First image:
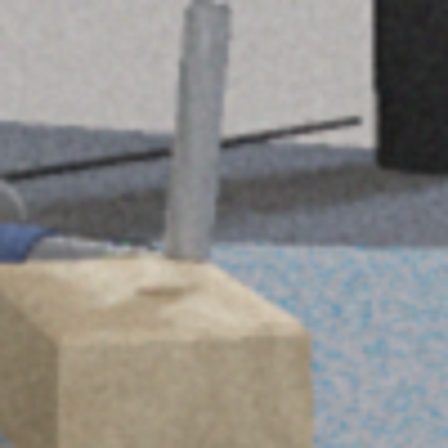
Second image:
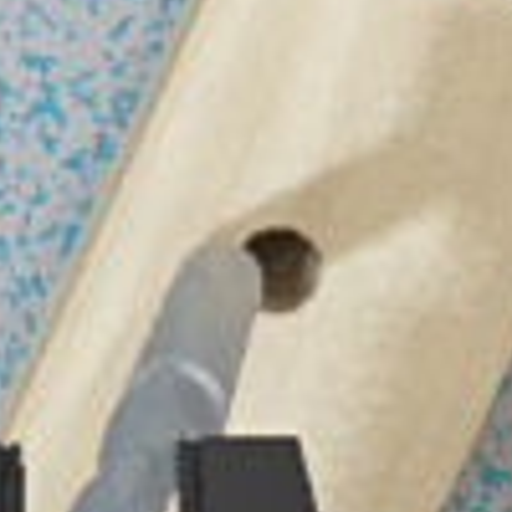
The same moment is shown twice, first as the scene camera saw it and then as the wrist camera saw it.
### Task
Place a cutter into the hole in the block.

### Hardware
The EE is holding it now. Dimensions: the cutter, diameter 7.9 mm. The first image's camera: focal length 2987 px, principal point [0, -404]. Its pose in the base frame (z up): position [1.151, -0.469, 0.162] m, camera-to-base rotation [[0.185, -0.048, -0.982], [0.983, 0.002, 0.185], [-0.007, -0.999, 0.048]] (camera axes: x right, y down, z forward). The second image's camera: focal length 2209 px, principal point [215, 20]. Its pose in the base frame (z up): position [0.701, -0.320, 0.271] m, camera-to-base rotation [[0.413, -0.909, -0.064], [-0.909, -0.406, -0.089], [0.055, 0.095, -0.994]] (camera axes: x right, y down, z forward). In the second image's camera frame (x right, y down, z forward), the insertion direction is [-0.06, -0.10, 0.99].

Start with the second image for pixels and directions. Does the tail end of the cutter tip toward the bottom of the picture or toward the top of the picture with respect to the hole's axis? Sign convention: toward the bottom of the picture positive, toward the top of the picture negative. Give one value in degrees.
1

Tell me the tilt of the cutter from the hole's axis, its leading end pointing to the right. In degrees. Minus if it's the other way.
8

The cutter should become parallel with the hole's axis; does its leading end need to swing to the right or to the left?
left

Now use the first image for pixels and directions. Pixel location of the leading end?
[186, 261]

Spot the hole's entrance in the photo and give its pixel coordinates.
[159, 290]

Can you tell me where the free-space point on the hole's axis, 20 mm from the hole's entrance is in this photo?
[158, 167]

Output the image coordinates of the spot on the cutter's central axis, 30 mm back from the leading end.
[202, 78]

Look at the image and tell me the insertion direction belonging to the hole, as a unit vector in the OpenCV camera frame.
[0.01, 1.00, -0.05]

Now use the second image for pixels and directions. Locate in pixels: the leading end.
[219, 282]

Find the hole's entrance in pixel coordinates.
[277, 272]

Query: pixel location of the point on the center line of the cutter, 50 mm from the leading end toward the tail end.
[160, 448]

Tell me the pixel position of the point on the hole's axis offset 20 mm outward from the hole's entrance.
[297, 322]

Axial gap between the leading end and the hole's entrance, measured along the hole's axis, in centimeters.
0.4 cm

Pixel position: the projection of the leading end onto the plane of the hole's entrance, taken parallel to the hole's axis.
[216, 272]

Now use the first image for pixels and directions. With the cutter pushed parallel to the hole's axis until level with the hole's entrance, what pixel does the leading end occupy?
[186, 286]
